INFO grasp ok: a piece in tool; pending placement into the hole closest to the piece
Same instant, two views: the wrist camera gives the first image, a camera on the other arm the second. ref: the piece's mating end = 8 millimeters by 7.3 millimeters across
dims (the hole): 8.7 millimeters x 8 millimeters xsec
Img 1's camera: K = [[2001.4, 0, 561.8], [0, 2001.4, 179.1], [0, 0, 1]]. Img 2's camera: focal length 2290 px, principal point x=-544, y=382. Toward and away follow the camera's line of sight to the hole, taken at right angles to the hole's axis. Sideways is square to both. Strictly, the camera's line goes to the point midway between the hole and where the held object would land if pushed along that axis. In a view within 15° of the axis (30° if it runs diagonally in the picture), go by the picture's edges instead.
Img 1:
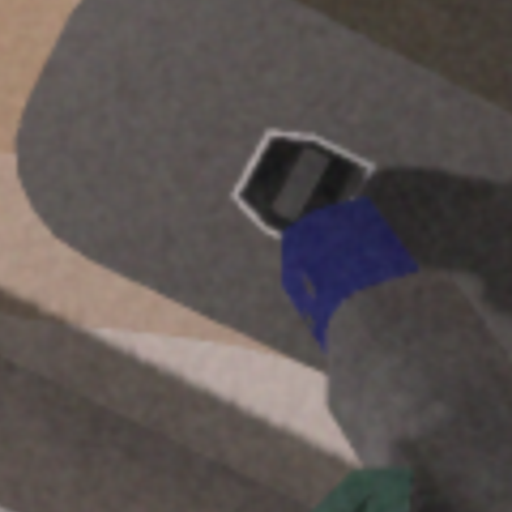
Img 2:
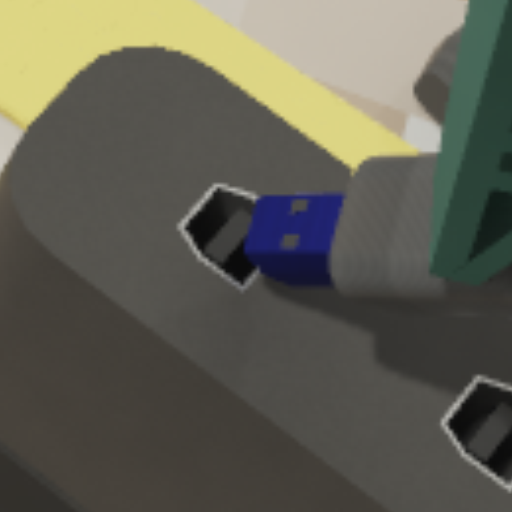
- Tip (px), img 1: x=322, y=244
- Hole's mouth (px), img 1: x=299, y=188
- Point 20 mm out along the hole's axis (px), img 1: x=265, y=301
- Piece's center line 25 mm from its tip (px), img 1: x=467, y=459
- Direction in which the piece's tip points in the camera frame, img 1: [-0.49, -0.59, 0.65]
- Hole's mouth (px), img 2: x=233, y=231
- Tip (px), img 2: x=274, y=236
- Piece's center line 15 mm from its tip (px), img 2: x=402, y=234
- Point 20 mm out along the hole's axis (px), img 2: x=311, y=137
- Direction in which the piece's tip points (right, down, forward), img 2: [-0.45, -0.05, 0.89]
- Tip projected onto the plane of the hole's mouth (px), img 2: x=255, y=259
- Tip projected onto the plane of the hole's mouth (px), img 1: x=330, y=216
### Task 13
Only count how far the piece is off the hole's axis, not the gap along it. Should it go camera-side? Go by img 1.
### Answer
Yes.
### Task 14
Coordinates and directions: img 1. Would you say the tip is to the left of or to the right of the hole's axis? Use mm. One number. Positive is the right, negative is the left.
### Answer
3.0
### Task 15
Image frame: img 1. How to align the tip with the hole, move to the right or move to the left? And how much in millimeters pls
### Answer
Left, 3.0 mm
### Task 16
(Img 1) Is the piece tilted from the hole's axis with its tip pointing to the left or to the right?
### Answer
Left
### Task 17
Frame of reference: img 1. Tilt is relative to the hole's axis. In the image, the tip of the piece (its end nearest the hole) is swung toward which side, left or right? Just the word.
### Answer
left
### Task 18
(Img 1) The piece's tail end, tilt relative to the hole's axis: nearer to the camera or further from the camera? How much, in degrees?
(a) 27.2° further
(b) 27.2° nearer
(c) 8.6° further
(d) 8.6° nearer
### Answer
c
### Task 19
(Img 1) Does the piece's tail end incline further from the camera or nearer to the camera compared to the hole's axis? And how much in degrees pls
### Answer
Further, 8.6°
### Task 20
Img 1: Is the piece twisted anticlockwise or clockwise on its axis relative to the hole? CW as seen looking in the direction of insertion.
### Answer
Anticlockwise
